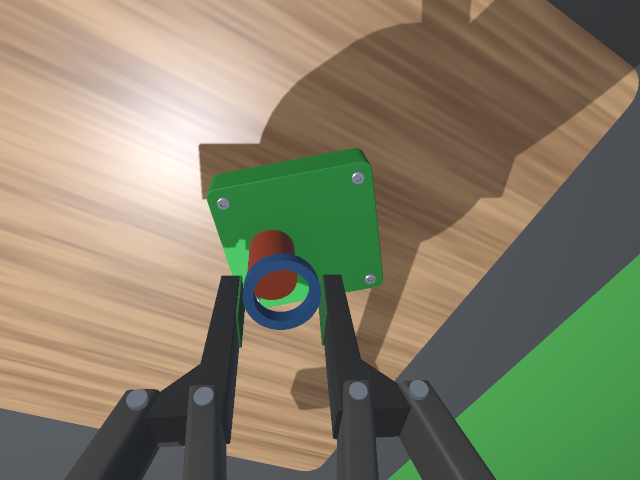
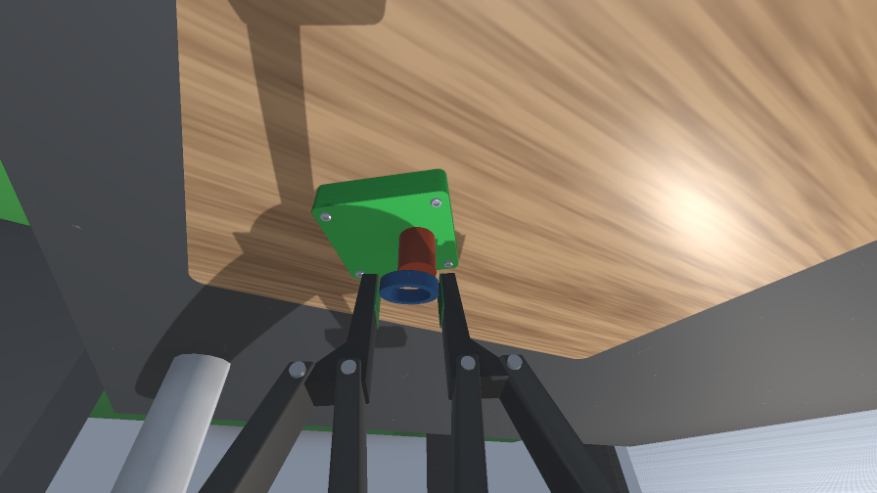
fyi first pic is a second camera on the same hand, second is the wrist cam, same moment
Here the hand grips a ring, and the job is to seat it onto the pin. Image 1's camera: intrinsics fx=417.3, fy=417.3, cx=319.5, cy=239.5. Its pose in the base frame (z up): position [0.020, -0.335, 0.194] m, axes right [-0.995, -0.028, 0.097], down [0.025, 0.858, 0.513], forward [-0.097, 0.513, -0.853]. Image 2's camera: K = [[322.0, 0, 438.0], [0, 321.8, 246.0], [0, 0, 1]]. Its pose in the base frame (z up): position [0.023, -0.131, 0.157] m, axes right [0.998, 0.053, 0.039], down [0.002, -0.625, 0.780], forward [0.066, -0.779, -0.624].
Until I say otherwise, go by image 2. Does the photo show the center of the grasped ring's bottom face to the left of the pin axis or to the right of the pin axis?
left

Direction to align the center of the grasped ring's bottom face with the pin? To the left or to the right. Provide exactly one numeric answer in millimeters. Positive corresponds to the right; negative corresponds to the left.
+3

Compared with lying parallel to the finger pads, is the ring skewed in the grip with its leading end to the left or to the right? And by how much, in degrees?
2 degrees right

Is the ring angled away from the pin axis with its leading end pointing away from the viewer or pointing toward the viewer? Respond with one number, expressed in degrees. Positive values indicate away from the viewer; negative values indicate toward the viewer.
-10
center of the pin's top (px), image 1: [272, 280]
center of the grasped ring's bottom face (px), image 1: [281, 287]
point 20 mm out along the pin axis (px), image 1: [272, 319]
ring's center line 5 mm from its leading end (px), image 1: [282, 294]
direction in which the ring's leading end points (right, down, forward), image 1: [-0.12, -0.35, 0.93]
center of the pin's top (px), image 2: [416, 273]
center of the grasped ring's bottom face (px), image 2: [409, 281]
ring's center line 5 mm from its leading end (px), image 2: [409, 292]
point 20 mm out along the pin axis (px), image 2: [416, 315]
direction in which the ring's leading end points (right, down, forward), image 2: [-0.01, -0.88, 0.47]
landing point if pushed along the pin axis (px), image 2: [409, 273]
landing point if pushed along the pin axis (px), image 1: [281, 280]
